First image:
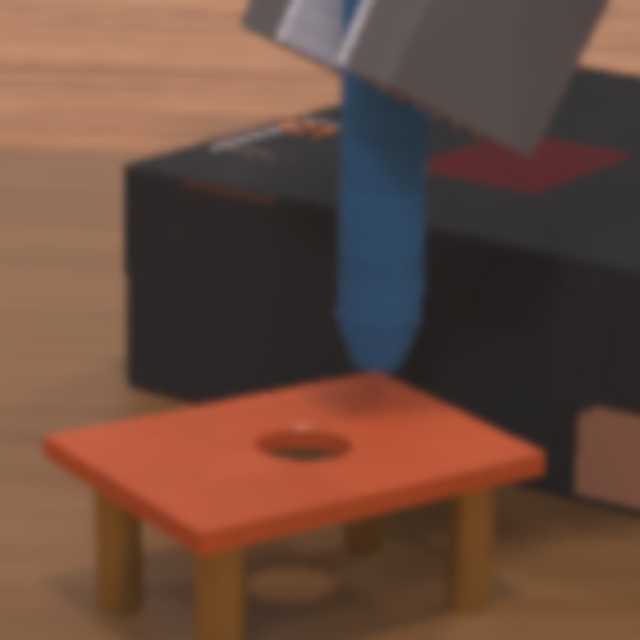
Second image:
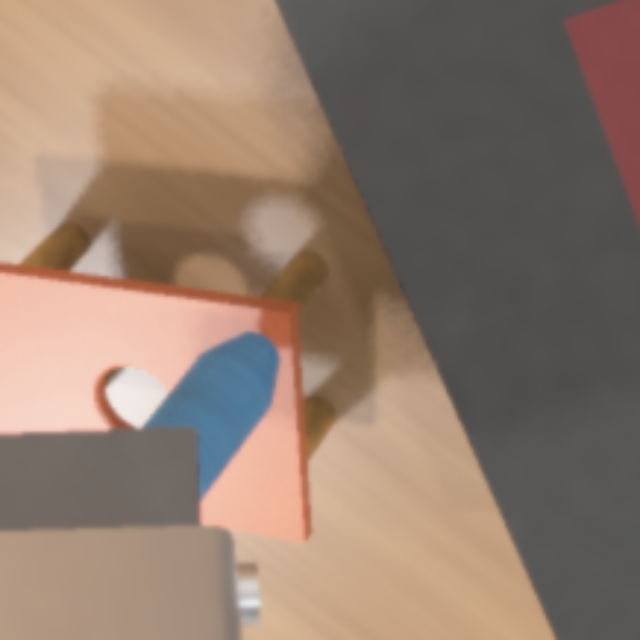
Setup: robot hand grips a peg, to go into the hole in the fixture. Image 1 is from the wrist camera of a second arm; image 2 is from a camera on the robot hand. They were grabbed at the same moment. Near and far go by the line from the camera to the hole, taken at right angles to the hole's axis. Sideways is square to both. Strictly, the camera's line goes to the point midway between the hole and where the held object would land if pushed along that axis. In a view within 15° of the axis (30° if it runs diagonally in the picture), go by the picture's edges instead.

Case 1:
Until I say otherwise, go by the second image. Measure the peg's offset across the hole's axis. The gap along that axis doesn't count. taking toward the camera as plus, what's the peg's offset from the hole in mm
+20 mm
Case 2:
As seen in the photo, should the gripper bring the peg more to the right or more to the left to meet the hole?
It should bring it more to the left.
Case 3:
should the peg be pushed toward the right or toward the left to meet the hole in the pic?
toward the left
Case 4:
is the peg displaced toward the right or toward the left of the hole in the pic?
toward the right
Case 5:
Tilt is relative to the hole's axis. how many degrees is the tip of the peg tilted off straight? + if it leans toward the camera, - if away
+8°
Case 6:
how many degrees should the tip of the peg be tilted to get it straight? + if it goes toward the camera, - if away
-8°
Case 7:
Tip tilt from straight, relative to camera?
8° toward the camera.
